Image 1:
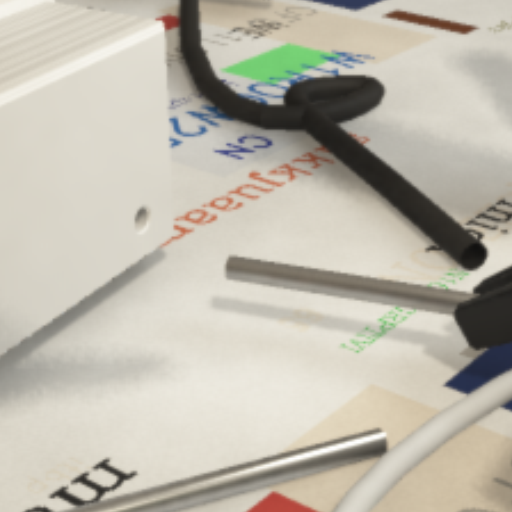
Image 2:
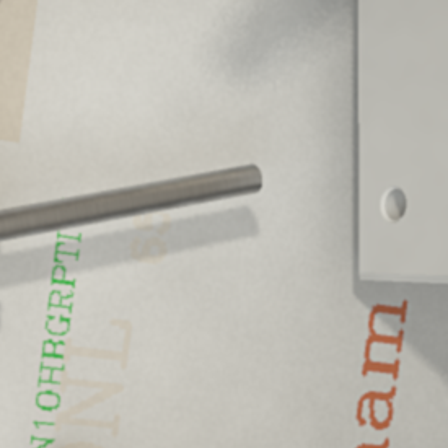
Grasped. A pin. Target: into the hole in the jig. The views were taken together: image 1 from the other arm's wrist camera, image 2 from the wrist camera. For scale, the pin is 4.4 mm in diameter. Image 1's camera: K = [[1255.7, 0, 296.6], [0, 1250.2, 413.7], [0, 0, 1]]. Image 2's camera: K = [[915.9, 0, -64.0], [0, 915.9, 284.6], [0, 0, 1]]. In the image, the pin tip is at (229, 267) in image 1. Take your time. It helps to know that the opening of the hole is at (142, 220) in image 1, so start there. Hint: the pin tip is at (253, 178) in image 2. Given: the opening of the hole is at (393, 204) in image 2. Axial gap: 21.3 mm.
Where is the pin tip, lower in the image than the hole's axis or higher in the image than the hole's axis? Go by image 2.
Higher

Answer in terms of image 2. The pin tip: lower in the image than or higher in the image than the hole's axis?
Higher

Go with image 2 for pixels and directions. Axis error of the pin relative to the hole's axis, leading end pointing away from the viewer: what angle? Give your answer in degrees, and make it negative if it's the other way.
1

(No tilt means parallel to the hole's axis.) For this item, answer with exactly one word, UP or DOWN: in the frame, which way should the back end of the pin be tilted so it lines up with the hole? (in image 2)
UP

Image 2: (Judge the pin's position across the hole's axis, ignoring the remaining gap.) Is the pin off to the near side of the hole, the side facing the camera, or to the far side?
far

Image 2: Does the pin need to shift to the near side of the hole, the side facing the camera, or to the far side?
near

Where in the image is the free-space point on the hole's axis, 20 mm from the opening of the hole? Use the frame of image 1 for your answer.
(234, 242)

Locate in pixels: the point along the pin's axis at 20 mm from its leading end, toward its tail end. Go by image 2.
(129, 201)

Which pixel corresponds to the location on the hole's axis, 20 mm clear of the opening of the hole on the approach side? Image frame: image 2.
(273, 205)

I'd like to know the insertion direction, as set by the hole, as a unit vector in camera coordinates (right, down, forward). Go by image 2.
[0.97, -0.03, 0.23]

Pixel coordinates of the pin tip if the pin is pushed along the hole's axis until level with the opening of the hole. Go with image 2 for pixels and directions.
(379, 178)

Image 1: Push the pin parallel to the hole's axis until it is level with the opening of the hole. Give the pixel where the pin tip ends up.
(131, 242)
